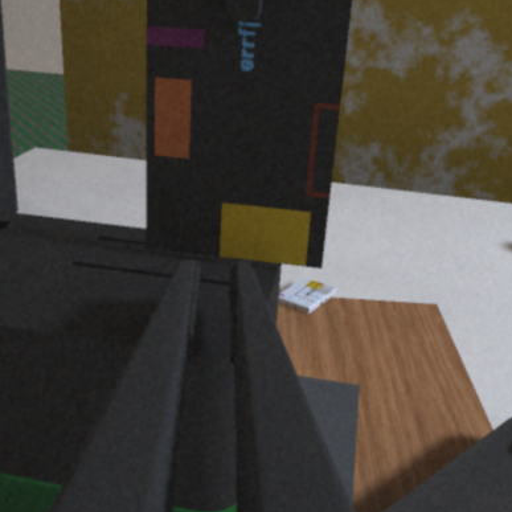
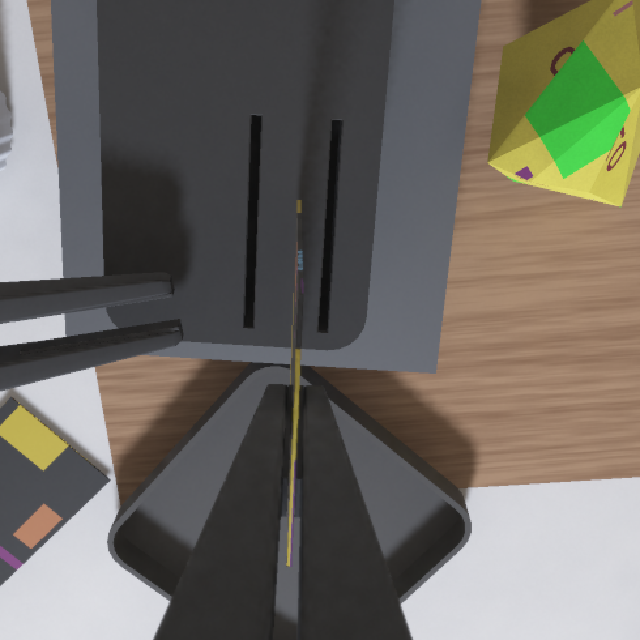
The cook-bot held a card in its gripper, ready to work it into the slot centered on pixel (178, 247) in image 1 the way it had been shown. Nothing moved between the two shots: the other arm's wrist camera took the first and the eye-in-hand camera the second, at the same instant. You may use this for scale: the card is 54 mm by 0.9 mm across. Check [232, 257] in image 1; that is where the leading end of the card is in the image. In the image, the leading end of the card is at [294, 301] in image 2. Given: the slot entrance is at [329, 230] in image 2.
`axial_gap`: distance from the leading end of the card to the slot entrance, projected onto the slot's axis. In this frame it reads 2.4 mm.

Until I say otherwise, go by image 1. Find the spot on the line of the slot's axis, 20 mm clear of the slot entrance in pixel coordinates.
[179, 187]
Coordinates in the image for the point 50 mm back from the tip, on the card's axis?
[241, 89]
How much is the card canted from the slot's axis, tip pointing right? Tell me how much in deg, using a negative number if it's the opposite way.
0
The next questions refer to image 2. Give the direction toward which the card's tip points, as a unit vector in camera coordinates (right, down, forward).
[-0.01, -0.38, 0.93]
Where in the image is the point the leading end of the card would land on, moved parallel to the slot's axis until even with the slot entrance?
[295, 298]
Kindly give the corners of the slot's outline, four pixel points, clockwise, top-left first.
[332, 120], [342, 120], [327, 331], [318, 331]
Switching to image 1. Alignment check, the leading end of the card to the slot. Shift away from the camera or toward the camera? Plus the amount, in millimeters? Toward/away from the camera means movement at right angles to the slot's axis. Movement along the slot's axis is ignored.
away, 12 mm
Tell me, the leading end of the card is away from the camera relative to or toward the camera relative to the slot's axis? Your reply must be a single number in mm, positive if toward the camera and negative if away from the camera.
+12
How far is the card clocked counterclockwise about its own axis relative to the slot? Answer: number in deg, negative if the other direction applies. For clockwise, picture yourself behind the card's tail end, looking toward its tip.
+1
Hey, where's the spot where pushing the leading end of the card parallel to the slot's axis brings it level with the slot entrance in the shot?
[231, 264]
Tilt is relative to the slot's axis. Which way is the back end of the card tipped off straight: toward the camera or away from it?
The back end is tipped away from the camera.
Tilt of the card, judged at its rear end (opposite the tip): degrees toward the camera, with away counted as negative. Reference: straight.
-2°
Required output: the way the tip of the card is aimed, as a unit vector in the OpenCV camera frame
[-0.04, 0.92, 0.40]
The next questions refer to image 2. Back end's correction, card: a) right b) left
b
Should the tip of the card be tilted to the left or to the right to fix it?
The tip should be tilted to the right.
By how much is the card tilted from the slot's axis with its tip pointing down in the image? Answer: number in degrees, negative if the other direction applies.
0
